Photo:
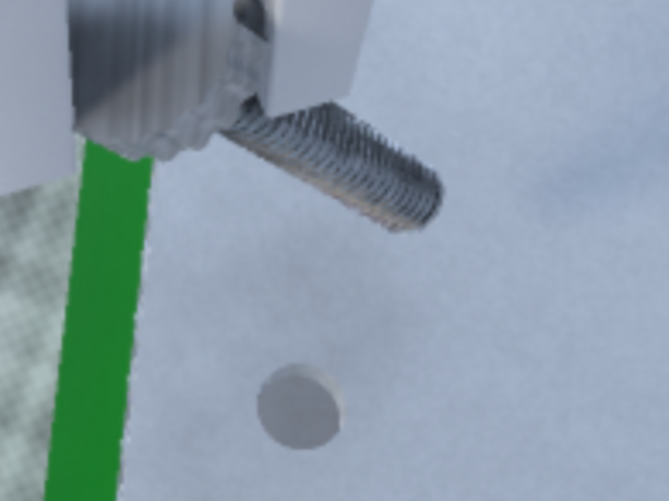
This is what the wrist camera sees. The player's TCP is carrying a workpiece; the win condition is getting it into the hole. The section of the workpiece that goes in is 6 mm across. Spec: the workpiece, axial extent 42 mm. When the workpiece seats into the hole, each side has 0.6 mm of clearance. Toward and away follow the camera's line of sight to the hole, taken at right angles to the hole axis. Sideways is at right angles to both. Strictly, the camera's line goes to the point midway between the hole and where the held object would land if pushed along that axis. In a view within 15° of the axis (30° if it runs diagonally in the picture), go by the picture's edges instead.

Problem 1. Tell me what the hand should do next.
Swing the workpiece's tail end 28° to the right and 19° away from the viewer, pivoting on its lower end. Shift the workpiece 0.8 mm to the left and 15.3 mm toward the viewer. Then slide it straight in.
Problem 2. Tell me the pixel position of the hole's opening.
[301, 406]
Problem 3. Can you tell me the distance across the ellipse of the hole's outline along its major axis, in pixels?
90 px
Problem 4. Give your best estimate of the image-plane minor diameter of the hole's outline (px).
86 px
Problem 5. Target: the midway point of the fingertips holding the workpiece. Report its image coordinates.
[150, 87]
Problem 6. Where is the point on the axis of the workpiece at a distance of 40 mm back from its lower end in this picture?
[149, 37]
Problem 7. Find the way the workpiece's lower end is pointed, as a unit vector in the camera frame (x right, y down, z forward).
[0.50, 0.13, 0.86]
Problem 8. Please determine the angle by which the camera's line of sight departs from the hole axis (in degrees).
17°
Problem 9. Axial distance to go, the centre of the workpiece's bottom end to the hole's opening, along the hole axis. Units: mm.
11.1 mm
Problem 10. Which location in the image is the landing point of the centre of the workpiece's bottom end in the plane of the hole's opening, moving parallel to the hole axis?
[386, 247]
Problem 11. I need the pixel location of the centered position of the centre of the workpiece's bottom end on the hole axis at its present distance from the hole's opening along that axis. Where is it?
[319, 367]
